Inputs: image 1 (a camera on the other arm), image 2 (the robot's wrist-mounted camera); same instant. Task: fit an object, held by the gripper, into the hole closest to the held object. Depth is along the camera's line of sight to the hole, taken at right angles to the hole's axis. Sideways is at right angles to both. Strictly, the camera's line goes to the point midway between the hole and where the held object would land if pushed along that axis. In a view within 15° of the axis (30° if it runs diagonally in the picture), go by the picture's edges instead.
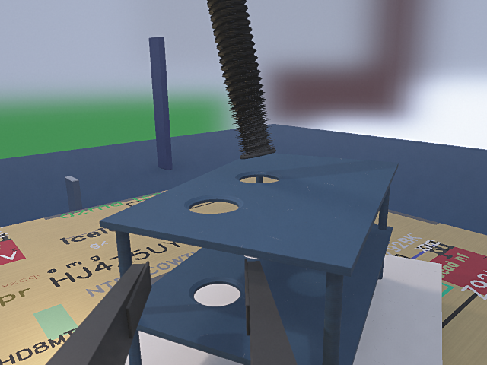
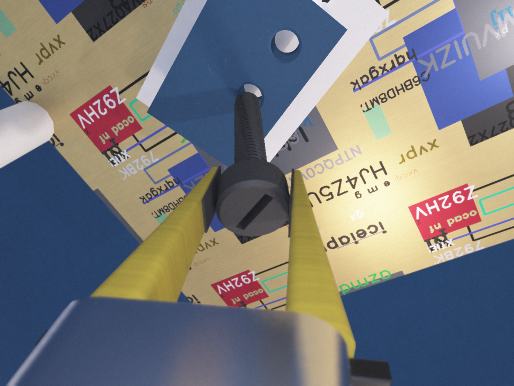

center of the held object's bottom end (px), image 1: [258, 155]
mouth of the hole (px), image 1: [259, 176]
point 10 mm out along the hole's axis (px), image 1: [259, 158]
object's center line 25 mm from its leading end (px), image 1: [248, 107]
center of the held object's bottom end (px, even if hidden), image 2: [246, 103]
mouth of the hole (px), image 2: [248, 97]
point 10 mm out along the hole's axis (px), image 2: [247, 101]
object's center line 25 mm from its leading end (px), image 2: [247, 118]
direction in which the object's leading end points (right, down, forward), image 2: [-0.05, -0.63, 0.77]
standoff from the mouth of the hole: 10.8 mm
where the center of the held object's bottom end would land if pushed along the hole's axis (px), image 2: [248, 100]
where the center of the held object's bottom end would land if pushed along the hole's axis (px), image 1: [258, 176]
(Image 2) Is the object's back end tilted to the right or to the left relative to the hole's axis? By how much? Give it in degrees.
13° right
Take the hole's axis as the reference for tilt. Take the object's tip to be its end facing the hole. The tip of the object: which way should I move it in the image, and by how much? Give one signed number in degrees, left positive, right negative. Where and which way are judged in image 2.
-13°
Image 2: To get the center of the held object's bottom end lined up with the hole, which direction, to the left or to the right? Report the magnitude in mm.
0.9 mm left
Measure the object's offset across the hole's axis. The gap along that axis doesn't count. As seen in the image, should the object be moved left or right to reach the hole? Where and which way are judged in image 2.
Left
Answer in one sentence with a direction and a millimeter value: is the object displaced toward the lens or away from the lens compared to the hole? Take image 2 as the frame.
It is displaced 1.5 mm away from the lens.
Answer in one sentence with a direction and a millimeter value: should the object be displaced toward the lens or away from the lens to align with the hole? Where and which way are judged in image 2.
It should be displaced 1.5 mm toward the lens.
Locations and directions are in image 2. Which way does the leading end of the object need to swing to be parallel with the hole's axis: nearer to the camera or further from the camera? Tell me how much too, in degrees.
4° further
